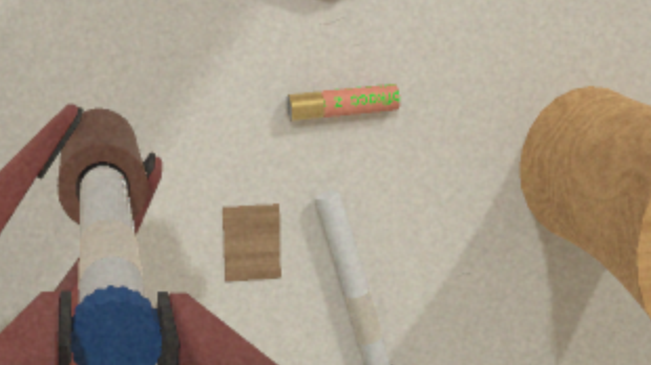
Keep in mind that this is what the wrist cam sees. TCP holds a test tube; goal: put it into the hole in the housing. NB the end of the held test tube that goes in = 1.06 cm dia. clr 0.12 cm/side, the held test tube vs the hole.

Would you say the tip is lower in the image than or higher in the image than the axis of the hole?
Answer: Higher
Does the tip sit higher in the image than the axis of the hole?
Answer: Yes
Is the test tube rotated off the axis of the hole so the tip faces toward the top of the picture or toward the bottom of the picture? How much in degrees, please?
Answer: 0°
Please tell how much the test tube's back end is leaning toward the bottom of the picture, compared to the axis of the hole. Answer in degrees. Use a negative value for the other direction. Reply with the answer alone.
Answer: 0
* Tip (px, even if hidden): (103, 188)
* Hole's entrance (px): (102, 188)
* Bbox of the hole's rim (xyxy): [75, 161, 129, 214]
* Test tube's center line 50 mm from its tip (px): (109, 256)
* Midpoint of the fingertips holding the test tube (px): (113, 321)
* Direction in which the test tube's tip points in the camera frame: [-0.02, -0.34, 0.94]
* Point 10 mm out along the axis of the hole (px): (103, 199)
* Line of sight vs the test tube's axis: 14°
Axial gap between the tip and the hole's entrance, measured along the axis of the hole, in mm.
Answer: Unclear when looking along the axis: about 0 to 11 mm. A side view would help.
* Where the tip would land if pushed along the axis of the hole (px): (102, 181)
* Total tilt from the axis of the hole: 0°
